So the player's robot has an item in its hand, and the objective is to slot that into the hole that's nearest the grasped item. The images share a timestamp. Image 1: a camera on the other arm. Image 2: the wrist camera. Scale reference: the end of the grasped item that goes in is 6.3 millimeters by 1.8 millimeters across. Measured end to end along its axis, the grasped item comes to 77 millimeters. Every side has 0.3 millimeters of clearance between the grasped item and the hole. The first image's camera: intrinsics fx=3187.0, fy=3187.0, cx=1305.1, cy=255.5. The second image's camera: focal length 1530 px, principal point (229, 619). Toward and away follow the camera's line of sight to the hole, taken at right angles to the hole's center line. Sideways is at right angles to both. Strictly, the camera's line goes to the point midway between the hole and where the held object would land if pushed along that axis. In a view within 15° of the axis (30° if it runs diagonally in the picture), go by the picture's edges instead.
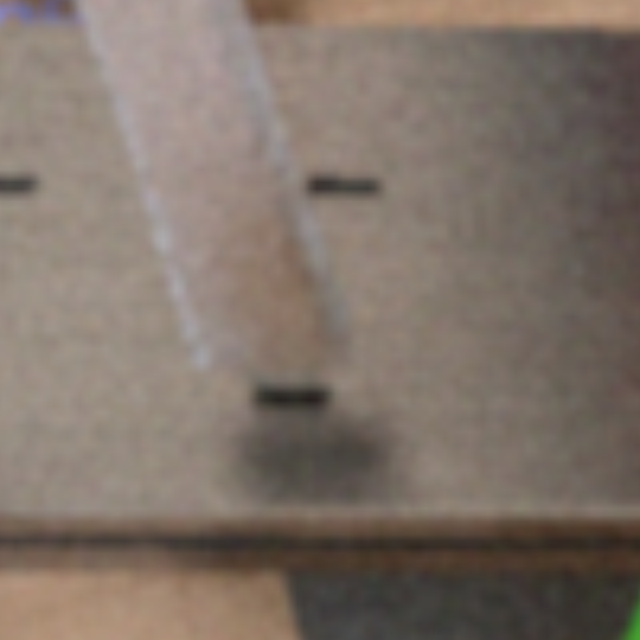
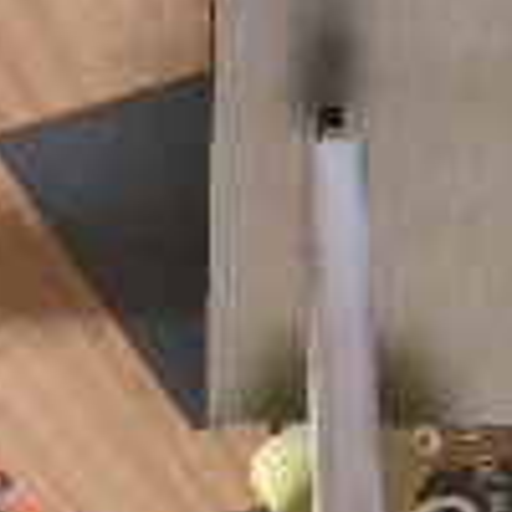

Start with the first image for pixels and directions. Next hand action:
It's lined up and straight, so push it straight in.
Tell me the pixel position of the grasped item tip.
(287, 380)
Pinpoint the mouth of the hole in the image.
(291, 396)
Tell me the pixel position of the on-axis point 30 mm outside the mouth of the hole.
(211, 157)
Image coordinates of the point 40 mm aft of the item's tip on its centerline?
(177, 48)
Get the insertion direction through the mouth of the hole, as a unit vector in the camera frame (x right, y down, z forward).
[-0.03, 0.66, 0.75]
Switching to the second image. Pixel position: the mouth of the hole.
(329, 133)
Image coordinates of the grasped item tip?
(330, 148)
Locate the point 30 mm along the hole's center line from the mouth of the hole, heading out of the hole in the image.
(339, 367)
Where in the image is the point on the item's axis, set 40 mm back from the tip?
(345, 475)
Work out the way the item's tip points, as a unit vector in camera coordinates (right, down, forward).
[0.00, -0.89, 0.46]
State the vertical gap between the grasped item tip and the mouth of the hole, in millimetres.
2.1 mm
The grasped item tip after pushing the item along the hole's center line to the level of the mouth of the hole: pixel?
(329, 134)
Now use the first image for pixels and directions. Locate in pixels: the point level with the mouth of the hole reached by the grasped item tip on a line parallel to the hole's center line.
(292, 396)
